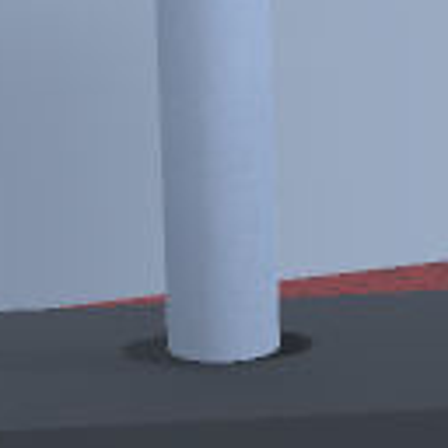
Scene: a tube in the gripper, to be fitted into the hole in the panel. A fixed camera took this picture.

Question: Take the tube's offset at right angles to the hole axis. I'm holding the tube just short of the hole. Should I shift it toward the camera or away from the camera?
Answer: I should shift it away from the camera.
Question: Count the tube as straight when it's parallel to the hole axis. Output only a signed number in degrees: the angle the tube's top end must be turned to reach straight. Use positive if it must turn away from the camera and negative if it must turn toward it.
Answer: 6.9
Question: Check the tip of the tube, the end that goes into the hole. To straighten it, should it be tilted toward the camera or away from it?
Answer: Toward the camera
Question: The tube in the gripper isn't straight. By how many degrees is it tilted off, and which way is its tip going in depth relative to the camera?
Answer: 6.9°, tip away from the camera
